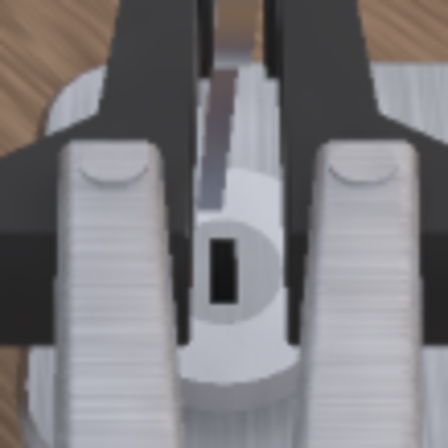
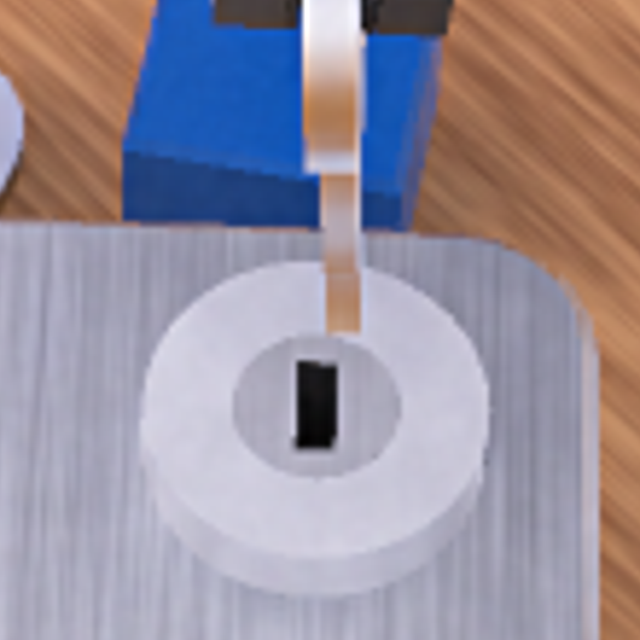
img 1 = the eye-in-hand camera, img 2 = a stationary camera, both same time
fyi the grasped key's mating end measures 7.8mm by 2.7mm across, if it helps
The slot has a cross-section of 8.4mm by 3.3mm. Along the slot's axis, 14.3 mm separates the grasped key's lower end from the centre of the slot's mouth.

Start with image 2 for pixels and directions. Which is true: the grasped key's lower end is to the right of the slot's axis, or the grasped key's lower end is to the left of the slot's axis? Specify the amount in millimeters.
Right, 2 mm

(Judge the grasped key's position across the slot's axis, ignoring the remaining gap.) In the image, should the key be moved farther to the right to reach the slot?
No

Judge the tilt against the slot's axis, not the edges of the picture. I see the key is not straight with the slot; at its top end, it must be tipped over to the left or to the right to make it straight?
It must be tipped to the right.

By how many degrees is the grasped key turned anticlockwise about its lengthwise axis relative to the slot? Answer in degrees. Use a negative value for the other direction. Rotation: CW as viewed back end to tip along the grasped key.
-1
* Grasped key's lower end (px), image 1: (208, 197)
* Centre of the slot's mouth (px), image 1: (223, 270)
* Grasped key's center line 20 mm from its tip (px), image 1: (219, 86)
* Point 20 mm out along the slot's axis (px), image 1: (225, 172)
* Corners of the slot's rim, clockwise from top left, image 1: (208, 239), (237, 239), (237, 303), (208, 303)
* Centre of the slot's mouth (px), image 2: (316, 406)
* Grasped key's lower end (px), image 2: (344, 319)
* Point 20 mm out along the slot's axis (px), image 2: (324, 273)
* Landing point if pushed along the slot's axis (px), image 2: (337, 413)
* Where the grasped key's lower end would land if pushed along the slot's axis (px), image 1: (207, 266)

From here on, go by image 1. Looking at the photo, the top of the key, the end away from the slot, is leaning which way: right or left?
right

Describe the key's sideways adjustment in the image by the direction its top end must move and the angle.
Left, 3°
